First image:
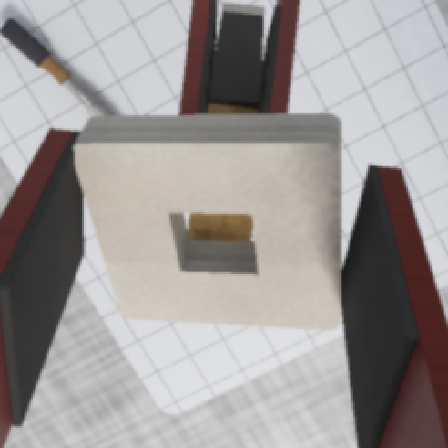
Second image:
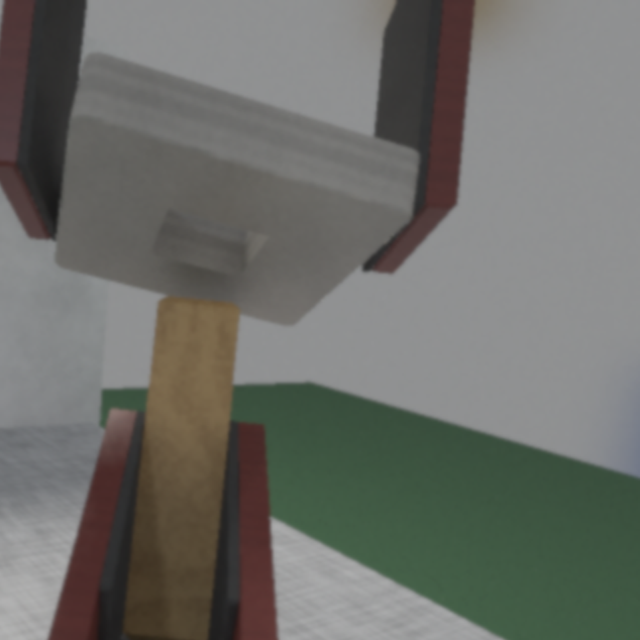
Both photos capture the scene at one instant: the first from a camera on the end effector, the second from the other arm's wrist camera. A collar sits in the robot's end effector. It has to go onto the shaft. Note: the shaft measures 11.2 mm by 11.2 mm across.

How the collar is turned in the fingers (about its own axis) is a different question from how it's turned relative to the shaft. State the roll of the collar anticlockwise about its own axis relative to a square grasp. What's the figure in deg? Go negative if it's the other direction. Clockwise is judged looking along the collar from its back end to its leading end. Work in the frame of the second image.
11.5
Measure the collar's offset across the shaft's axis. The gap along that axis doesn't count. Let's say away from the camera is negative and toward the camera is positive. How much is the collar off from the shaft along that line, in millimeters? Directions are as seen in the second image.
+11.9 mm
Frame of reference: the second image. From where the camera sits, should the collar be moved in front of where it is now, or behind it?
behind
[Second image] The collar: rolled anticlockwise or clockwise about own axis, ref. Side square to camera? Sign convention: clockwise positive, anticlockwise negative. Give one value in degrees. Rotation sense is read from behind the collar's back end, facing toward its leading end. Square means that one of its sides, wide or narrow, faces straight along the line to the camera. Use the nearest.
-9.2
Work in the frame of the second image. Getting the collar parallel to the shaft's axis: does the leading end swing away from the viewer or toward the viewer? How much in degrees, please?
Away, 7.3°
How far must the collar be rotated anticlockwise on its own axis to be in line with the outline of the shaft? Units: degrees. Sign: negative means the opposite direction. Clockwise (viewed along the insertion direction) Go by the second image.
-11.2
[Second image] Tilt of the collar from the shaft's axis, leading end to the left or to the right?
Left
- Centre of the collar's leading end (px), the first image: (221, 212)
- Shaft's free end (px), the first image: (217, 251)
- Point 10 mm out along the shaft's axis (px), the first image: (213, 290)
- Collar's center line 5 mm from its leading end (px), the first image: (216, 233)
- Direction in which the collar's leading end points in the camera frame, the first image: [0.18, -0.64, 0.74]
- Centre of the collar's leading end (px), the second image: (206, 245)
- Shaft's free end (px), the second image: (198, 307)
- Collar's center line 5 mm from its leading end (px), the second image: (213, 209)
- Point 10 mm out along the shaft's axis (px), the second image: (205, 238)
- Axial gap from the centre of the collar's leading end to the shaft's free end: 4.8 mm
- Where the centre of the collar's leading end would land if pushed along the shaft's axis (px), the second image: (202, 282)
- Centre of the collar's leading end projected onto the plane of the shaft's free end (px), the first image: (223, 195)
